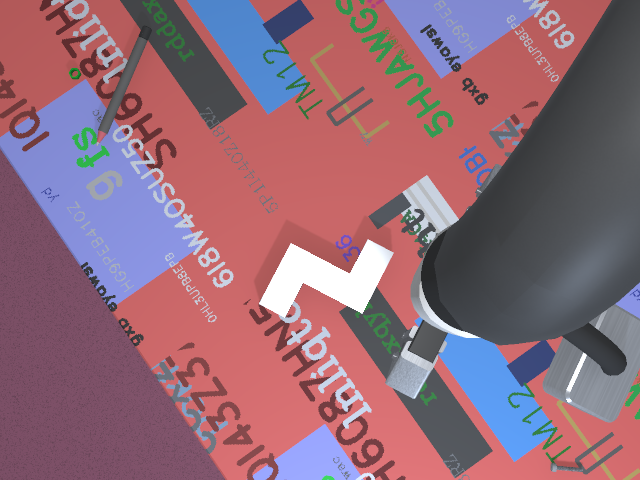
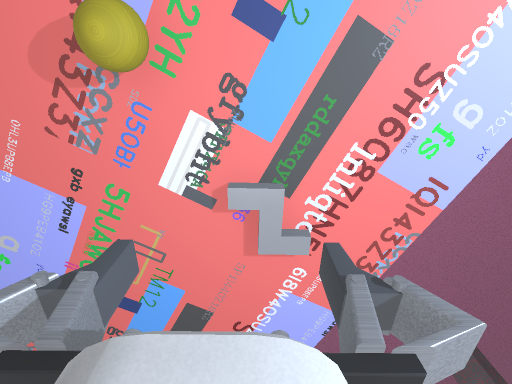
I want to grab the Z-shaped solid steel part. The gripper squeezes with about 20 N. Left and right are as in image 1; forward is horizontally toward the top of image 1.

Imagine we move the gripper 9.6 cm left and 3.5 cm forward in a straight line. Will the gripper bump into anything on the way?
No.
